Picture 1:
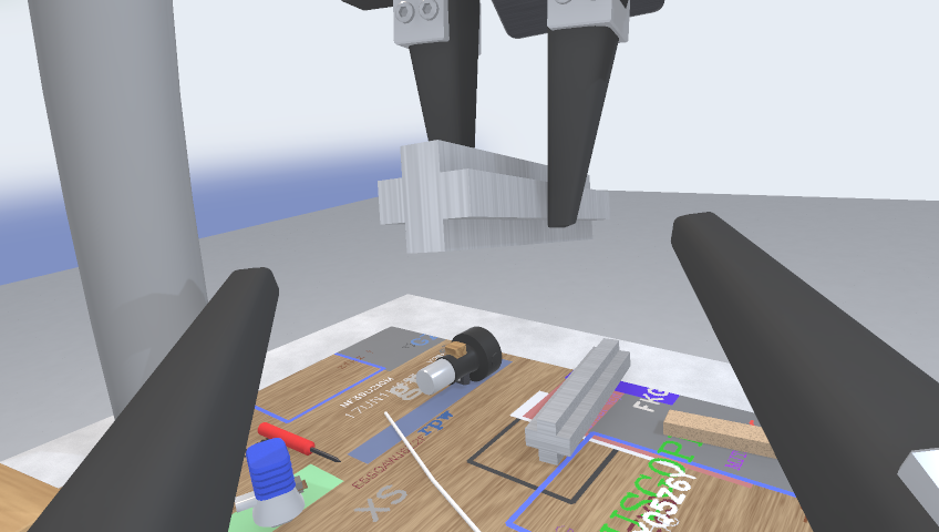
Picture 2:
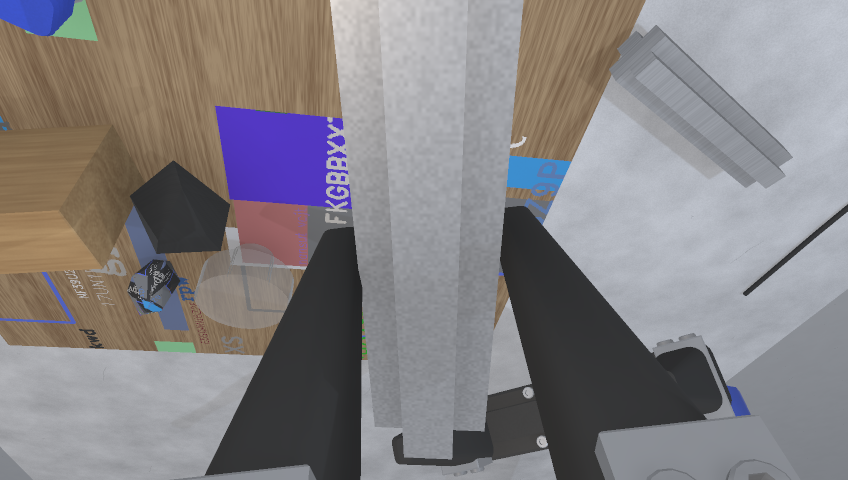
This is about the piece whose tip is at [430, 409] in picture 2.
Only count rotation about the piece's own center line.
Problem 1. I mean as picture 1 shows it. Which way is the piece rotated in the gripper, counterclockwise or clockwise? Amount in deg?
6° counterclockwise
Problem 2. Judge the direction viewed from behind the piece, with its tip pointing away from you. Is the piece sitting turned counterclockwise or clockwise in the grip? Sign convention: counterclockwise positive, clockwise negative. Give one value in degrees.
-6
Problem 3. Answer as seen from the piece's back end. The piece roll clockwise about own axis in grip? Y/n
Yes
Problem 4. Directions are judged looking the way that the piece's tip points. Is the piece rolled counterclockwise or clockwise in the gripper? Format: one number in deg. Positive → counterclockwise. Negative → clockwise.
-6
